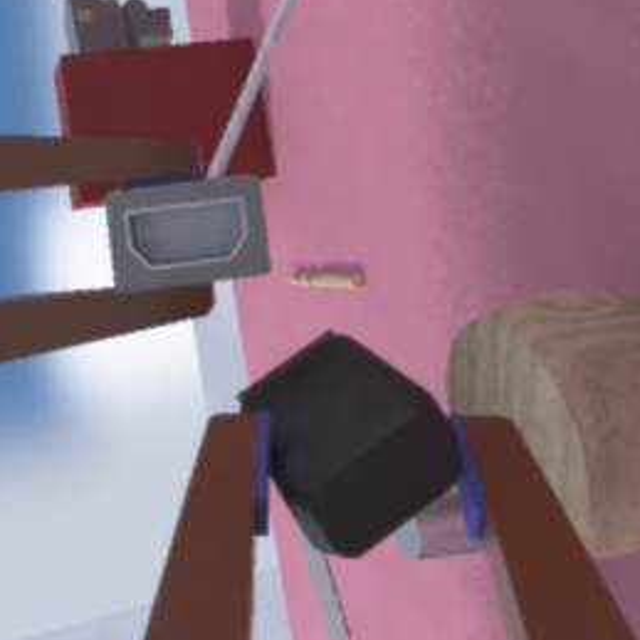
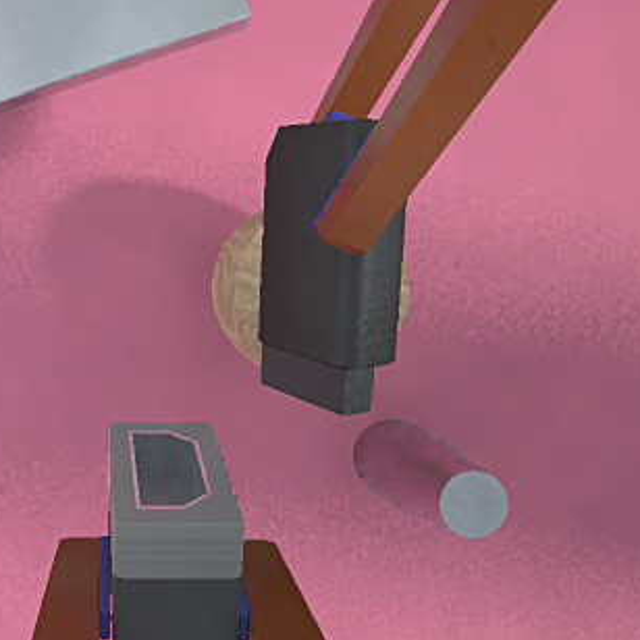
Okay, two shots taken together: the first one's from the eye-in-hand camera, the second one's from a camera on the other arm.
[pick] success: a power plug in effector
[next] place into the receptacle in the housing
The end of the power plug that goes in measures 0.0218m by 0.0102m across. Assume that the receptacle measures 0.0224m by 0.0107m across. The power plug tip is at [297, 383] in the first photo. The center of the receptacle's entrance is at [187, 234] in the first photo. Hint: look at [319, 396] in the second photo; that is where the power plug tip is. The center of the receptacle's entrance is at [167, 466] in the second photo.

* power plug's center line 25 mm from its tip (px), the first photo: [334, 425]
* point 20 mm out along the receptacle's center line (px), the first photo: [181, 244]
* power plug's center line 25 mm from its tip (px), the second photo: [327, 264]
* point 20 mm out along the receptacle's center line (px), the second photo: [169, 356]
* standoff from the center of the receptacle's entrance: 4.0 mm
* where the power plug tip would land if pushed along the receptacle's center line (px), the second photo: [318, 415]
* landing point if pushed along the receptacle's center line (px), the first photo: [295, 378]
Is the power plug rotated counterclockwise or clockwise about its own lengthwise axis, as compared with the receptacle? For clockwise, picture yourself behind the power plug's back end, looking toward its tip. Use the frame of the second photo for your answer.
counterclockwise
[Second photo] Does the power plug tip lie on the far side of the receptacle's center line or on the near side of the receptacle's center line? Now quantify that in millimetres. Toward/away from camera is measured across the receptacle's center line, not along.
24.1 mm to the far side
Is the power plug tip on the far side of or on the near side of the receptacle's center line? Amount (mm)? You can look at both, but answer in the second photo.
24.1 mm to the far side
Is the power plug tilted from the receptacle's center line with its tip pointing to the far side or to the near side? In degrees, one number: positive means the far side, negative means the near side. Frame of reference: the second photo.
-9
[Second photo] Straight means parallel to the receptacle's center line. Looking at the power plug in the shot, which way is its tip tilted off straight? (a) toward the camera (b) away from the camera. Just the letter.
a
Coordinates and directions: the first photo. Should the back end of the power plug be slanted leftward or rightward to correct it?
It should be slanted leftward.
